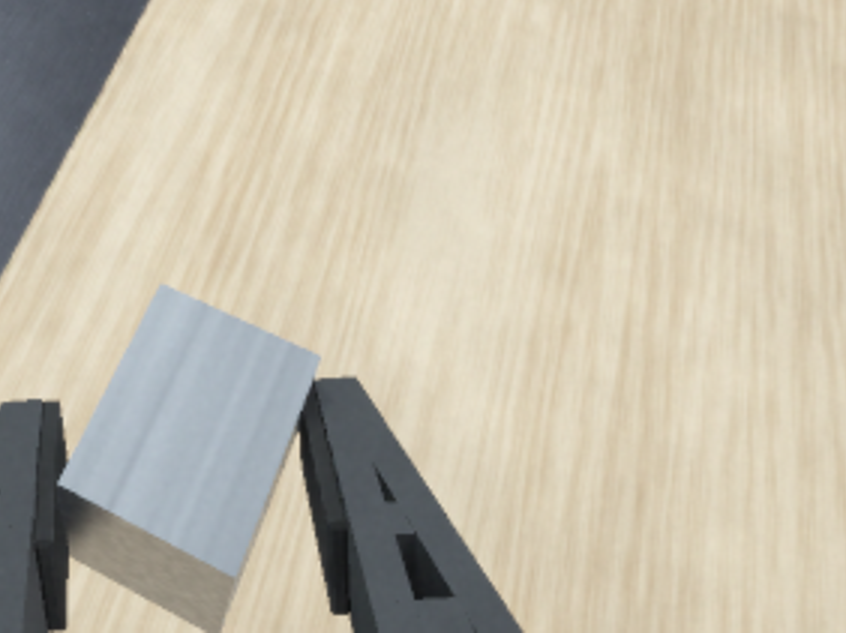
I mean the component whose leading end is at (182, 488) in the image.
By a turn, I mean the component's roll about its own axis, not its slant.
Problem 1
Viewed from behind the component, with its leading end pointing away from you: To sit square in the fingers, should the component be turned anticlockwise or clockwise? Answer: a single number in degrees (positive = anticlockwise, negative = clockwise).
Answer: 29
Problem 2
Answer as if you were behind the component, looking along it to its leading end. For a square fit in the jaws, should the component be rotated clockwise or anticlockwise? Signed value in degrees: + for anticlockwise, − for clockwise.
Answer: 29
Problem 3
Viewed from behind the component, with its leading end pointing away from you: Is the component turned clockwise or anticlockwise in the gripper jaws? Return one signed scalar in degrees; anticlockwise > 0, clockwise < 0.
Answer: -29
